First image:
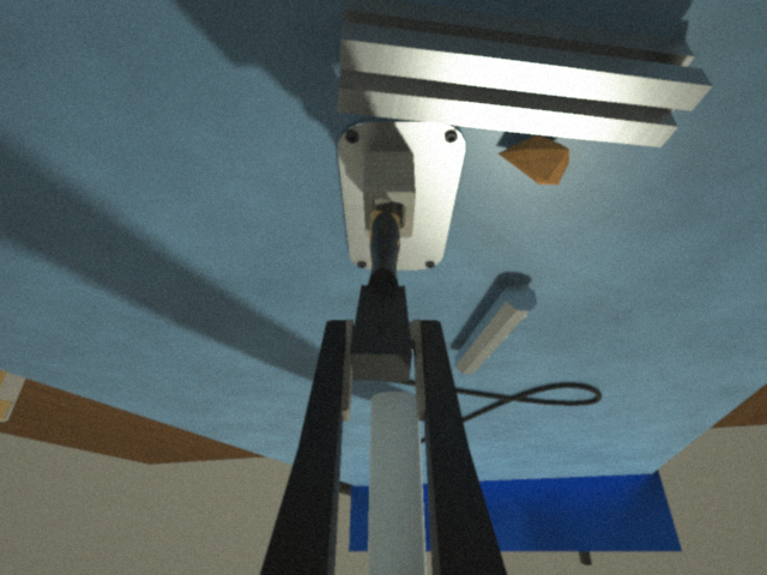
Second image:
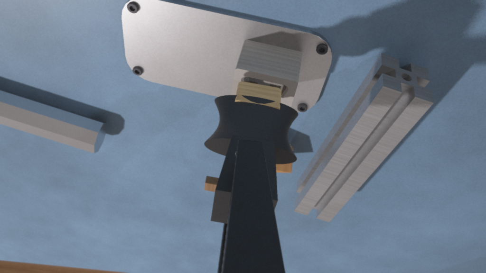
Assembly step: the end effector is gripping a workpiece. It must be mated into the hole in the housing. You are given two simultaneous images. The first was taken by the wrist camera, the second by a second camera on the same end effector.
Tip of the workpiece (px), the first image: (385, 226)
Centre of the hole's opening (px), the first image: (389, 216)
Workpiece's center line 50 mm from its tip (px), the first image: (381, 357)
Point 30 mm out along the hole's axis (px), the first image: (389, 291)
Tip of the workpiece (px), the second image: (258, 93)
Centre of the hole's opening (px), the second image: (263, 91)
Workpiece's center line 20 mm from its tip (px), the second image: (253, 130)
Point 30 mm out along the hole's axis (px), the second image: (250, 149)
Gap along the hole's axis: 3.0 mm
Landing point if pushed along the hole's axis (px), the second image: (259, 88)
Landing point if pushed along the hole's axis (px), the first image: (385, 219)
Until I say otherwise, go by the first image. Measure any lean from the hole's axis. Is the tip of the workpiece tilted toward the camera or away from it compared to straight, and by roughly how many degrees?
Away from the camera, 4°
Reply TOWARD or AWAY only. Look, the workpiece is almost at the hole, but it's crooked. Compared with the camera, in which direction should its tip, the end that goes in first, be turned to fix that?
TOWARD
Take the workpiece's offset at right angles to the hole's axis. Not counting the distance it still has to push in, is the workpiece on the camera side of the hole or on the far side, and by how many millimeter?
On the far side, 1.6 mm.
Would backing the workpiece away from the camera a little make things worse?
Yes
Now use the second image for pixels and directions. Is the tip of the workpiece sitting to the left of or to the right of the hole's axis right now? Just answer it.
Left
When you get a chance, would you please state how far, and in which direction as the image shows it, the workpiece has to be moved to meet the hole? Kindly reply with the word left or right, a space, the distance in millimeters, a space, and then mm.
right 1.6 mm
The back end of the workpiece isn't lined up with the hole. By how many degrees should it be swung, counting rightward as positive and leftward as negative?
-4°
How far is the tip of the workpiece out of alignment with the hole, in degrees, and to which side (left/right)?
4 degrees, left
